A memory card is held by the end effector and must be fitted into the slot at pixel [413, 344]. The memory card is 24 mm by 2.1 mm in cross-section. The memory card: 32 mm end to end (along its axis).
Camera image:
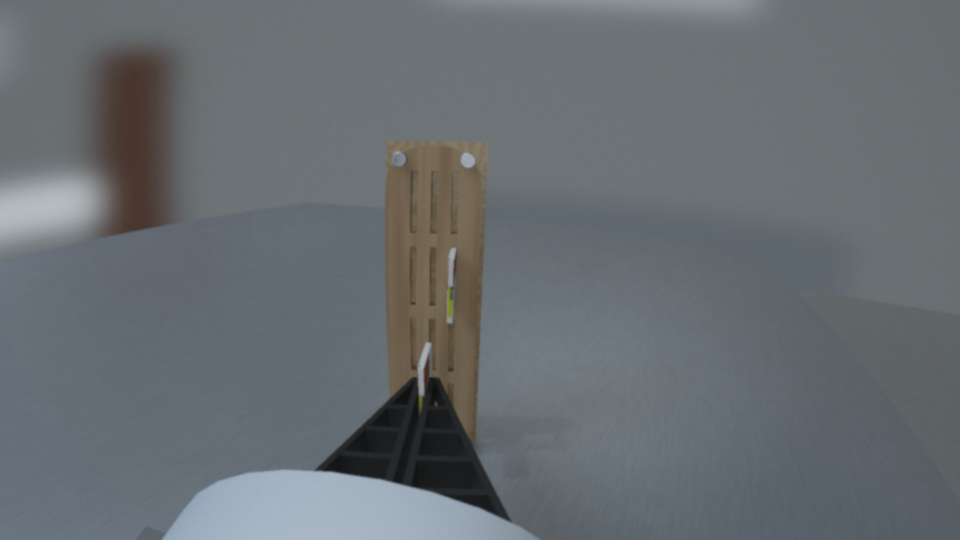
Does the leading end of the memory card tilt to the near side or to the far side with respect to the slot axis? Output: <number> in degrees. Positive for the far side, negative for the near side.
+8
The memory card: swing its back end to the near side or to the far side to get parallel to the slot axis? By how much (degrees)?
far side, 8°
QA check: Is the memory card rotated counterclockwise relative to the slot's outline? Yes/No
Yes
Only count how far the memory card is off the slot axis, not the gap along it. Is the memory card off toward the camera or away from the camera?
away from the camera
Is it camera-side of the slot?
No.
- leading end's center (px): (429, 370)
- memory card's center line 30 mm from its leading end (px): (422, 399)
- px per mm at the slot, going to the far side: 2.1
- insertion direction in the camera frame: [-0.01, -0.25, 0.97]
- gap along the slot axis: 12.4 mm
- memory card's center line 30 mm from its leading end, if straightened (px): (421, 409)
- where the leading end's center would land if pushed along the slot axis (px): (432, 357)
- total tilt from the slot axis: 8°
